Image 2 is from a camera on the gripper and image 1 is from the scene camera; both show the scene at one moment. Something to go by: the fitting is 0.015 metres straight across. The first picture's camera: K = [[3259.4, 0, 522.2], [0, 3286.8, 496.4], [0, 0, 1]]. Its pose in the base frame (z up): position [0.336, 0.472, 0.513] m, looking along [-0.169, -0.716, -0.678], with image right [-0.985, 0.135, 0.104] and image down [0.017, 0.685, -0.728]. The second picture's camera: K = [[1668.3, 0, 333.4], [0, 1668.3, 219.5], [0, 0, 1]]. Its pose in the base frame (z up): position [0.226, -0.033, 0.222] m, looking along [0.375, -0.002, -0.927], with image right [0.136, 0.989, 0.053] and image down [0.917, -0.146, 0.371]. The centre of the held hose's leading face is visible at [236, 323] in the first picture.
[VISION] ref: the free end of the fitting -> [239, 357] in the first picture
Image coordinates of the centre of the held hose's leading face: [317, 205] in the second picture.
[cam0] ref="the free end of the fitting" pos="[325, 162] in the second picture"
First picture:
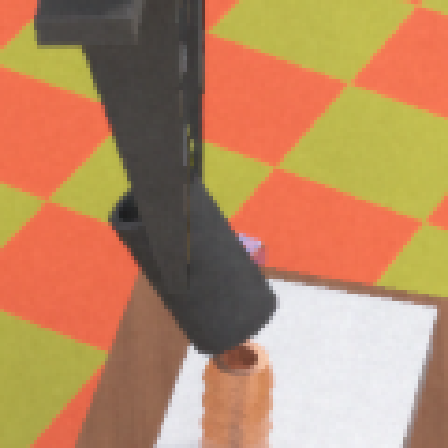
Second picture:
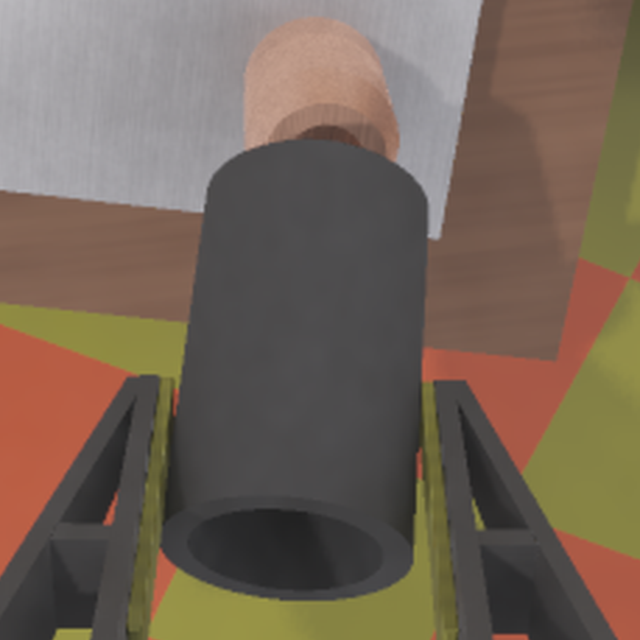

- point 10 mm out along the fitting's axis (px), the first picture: [242, 319]
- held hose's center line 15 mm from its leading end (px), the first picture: [198, 266]
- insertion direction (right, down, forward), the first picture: [-0.10, 0.73, 0.68]
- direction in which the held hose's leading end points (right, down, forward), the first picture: [0.46, 0.72, 0.52]
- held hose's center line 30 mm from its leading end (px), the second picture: [289, 514]
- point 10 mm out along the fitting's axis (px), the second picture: [330, 201]
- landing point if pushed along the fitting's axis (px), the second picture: [313, 174]
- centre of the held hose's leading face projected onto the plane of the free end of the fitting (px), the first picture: [234, 353]

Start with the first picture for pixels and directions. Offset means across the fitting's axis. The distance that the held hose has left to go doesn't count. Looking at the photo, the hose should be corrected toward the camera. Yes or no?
Yes

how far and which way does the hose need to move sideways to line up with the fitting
1.1 mm right

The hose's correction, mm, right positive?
1.1 mm

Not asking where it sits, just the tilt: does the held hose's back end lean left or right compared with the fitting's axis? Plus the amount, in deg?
left, 33 degrees

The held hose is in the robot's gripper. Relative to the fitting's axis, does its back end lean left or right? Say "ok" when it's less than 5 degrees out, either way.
left

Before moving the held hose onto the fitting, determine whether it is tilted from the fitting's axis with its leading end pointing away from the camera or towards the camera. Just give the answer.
towards

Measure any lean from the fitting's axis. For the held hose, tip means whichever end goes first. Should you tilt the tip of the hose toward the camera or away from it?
away
